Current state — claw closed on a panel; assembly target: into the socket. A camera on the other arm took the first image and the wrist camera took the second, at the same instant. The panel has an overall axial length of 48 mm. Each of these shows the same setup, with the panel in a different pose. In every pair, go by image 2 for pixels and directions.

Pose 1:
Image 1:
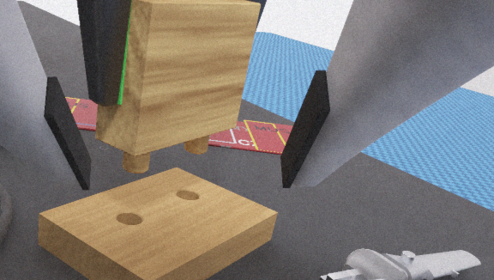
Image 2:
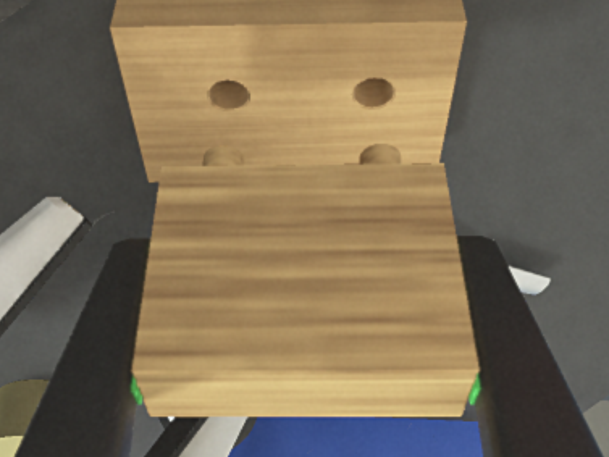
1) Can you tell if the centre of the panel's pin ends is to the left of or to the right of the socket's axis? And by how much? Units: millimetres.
0.0 mm
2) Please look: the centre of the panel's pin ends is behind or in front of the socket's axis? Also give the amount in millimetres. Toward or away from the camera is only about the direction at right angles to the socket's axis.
0.0 mm
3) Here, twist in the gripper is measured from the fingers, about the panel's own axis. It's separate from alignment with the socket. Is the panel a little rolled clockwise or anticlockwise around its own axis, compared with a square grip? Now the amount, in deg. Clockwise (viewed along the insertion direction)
0.0°
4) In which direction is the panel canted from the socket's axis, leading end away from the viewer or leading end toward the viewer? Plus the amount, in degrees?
0.0°
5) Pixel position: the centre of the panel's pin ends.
[301, 156]
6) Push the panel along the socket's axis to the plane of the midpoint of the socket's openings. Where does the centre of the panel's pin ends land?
[301, 95]

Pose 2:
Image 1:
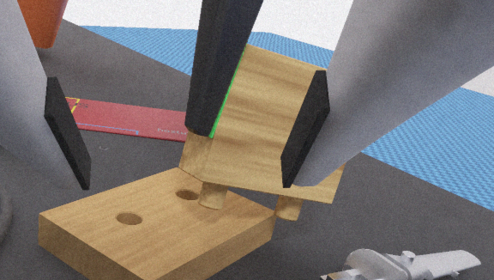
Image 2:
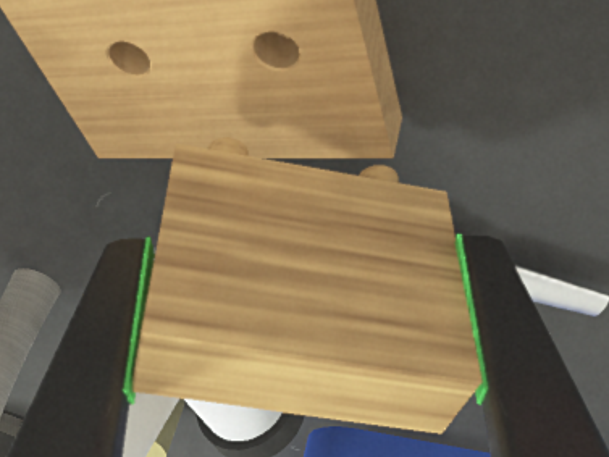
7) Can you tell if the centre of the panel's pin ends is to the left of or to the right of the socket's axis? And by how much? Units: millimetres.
25.1 mm right
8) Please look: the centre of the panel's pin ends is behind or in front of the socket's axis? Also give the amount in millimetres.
13.2 mm behind
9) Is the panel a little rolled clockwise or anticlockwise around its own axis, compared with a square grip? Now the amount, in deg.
14.3° clockwise
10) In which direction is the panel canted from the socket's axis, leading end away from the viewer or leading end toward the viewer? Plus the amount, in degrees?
10.3° away
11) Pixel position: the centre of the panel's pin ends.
[303, 164]
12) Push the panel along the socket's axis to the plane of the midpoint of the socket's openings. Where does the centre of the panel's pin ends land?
[308, 149]

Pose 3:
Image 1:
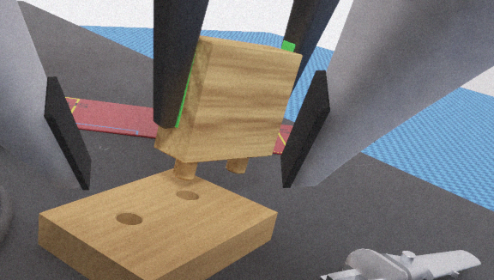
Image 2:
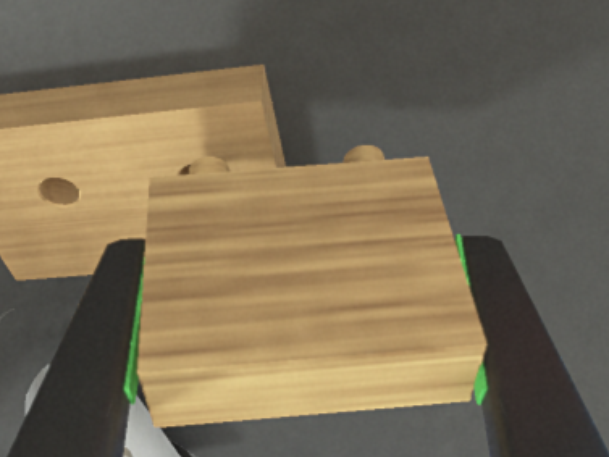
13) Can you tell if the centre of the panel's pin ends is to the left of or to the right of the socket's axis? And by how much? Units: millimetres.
30.0 mm right
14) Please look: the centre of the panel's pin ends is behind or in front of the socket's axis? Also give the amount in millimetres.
14.3 mm in front
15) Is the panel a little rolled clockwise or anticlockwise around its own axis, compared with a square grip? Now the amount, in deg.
0.0°
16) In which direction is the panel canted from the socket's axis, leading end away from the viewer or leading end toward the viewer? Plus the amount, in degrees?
1.0° away
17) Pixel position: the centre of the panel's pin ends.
[286, 163]
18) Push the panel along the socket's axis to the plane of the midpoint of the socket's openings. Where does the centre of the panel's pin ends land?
[286, 156]
